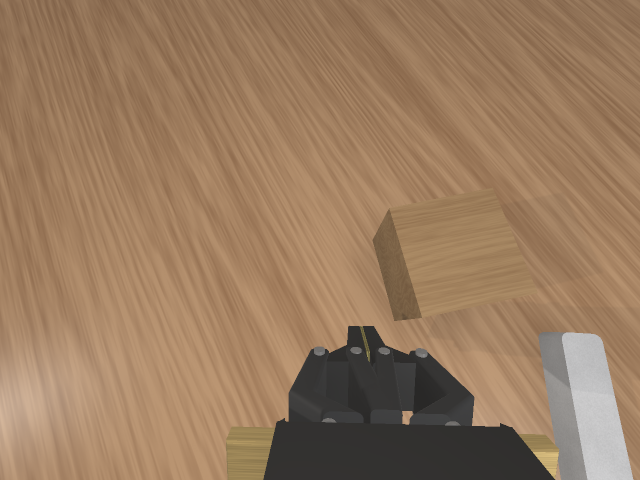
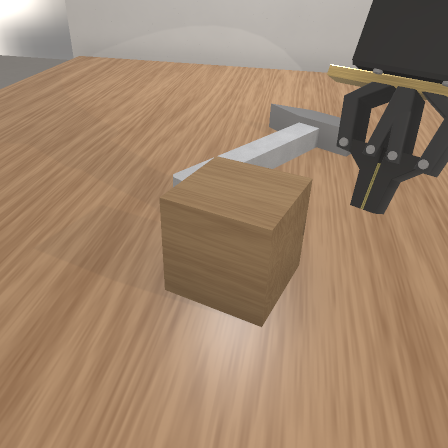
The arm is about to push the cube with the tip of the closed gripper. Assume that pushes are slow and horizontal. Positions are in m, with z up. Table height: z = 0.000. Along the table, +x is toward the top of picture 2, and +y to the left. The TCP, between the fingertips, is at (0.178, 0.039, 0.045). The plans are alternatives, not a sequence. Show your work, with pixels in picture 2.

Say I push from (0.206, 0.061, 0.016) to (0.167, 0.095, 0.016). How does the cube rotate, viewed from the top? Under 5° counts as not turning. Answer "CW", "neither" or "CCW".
Center of mass: (237, 235)
Path: (311, 226) to (262, 262)
Looking along the push, its line passes 0.015 m left of the center of mass.
Pushing on the left turns it clockwise.
Answer: CW

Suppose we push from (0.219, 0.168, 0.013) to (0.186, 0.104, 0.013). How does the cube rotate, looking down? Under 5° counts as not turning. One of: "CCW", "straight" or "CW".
Center of mass: (237, 235)
Path: (145, 214) to (244, 245)
Looking along the push, its line passes 0.014 m left of the center of mass.
Pushing on the left turns it clockwise.
Answer: CW

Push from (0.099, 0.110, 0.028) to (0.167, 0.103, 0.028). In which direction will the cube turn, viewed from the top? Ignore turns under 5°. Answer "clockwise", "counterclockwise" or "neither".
Center of mass: (237, 235)
Path: (240, 341) to (249, 244)
Looking along the push, its line passes 0.007 m right of the center of mass.
Pushing on the right turns it counterclockwise.
Answer: counterclockwise

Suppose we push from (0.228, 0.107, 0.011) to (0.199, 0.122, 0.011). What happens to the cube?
Center of mass: (237, 235)
Path: (237, 213) to (214, 236)
Looking along the push, its line passes 0.023 m right of the center of mass.
Pushing on the right turns it counterclockwise.
Answer: It slides, and turns counterclockwise by about 20° (seen from above).

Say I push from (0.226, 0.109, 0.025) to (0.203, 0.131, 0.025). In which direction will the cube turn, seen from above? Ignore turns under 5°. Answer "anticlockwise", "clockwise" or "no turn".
Center of mass: (237, 235)
Path: (235, 196) to (201, 213)
Looking along the push, its line passes 0.037 m right of the center of mass.
Pushing on the right turns it counterclockwise.
Answer: anticlockwise

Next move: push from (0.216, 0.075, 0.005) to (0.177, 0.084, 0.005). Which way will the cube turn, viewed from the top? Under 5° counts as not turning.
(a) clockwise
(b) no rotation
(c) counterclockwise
Center of mass: (237, 235)
Path: (284, 230) to (278, 267)
Looking along the push, its line passes 0.024 m left of the center of mass.
Pushing on the left turns it clockwise.
Answer: a

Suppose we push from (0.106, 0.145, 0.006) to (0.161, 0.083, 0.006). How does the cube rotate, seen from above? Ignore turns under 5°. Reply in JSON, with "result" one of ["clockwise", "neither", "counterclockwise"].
Center of mass: (237, 235)
Path: (157, 360) to (282, 283)
Looking along the push, its line passes 0.026 m right of the center of mass.
Pushing on the right turns it counterclockwise.
Answer: {"result": "counterclockwise"}

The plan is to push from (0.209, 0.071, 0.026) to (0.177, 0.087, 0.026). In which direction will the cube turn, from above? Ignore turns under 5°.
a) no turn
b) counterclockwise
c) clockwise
Center of mass: (237, 235)
Path: (297, 209) to (275, 237)
Looking along the push, its line passes 0.018 m left of the center of mass.
Pushing on the left turns it clockwise.
Answer: c
